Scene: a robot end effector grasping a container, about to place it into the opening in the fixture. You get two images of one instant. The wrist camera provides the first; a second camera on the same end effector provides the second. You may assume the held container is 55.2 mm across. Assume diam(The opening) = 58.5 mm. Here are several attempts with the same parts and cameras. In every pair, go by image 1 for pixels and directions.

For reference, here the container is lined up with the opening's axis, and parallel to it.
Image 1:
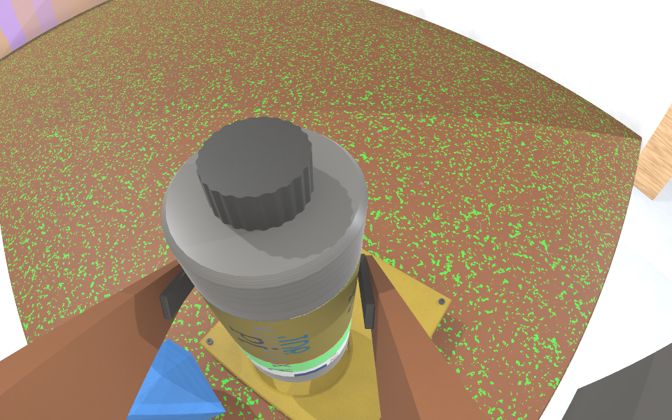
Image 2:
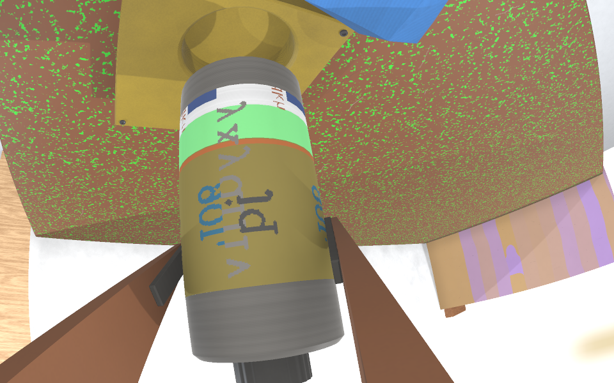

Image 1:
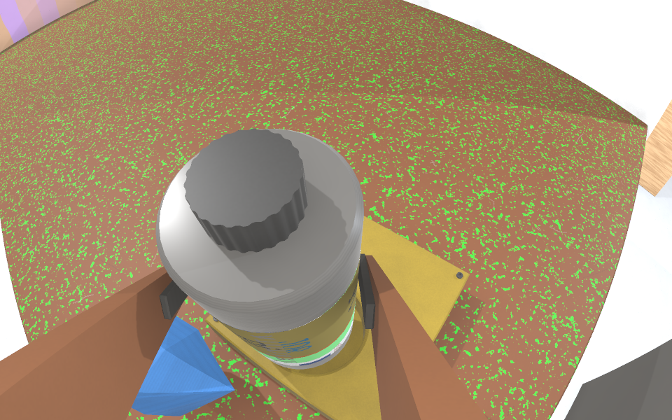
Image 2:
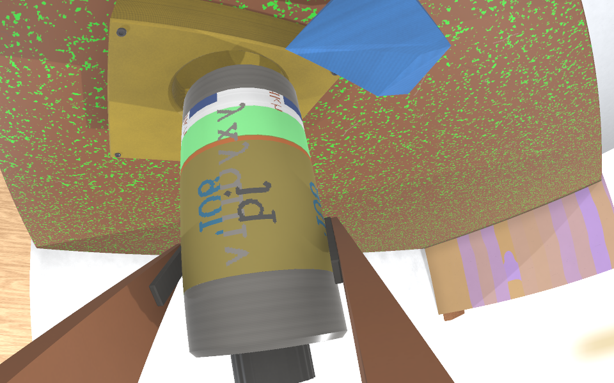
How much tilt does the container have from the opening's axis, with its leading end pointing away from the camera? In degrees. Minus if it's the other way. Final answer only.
6
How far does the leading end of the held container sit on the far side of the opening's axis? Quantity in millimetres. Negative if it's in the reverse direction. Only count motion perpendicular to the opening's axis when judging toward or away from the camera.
-0.5
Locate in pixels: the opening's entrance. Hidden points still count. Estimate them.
(312, 321)
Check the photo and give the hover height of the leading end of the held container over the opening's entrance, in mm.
9.8
